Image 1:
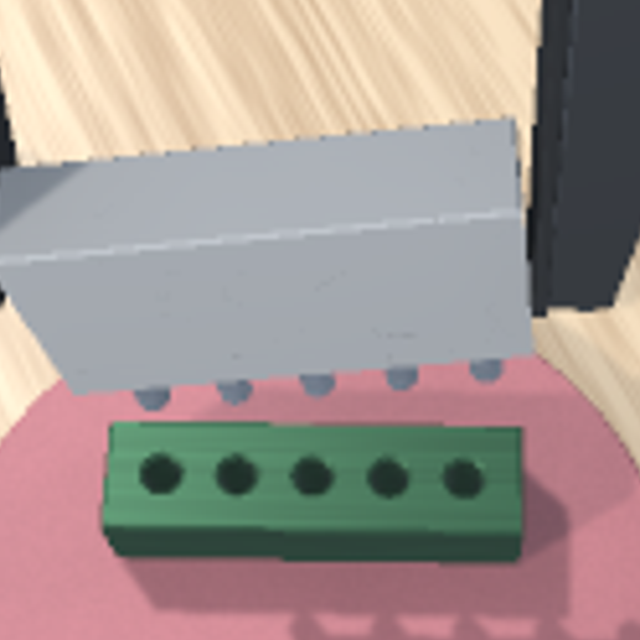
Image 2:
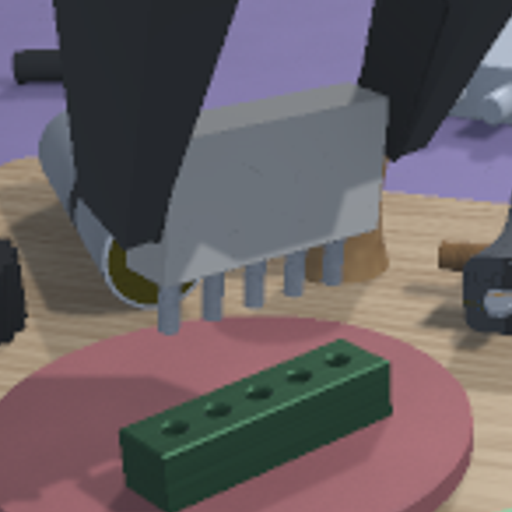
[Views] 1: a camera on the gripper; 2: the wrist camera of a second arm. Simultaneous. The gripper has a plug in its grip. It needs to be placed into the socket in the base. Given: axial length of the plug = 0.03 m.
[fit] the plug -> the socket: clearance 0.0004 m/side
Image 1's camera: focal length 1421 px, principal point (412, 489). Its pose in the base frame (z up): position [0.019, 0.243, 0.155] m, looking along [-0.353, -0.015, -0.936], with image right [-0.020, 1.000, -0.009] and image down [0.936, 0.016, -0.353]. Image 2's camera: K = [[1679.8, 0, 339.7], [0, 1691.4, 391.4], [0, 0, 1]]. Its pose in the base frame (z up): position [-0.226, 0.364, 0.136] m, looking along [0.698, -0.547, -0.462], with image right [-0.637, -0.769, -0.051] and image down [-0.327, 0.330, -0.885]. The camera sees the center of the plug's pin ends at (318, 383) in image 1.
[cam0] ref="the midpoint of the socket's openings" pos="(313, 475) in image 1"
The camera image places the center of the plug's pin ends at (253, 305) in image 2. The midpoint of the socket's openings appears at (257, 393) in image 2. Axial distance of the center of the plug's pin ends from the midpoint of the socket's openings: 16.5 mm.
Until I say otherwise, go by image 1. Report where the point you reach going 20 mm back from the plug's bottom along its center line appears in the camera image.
(277, 264)

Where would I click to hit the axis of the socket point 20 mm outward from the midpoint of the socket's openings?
(297, 396)

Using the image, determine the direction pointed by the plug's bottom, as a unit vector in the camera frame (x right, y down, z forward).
[0.11, 0.42, 0.90]

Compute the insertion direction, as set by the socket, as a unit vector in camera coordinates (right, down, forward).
[0.01, 0.35, 0.94]

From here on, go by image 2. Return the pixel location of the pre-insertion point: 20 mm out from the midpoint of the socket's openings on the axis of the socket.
(248, 275)

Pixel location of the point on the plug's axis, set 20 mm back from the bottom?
(260, 178)

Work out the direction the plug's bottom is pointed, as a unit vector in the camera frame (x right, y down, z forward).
[-0.08, 0.89, 0.45]

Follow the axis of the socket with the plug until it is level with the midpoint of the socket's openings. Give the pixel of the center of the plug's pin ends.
(261, 402)

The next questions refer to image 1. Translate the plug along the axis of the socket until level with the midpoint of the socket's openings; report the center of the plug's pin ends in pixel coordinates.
(329, 449)

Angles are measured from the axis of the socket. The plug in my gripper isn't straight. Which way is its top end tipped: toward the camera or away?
Away from the camera.

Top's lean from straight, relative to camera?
5.3° away from the camera.

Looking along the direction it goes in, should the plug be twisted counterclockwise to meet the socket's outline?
No.

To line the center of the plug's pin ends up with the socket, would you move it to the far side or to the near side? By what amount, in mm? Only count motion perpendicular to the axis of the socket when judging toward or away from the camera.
2.6 mm to the near side

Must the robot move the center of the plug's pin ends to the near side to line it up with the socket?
Yes

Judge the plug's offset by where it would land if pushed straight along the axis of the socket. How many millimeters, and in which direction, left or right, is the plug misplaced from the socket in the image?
2.2 mm, right

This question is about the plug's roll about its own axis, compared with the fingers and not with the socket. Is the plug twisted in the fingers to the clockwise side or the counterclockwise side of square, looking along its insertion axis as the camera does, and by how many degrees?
the counterclockwise side, 3.0 degrees

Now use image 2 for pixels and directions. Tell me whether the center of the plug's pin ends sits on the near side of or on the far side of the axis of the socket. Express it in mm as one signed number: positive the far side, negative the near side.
-3.4
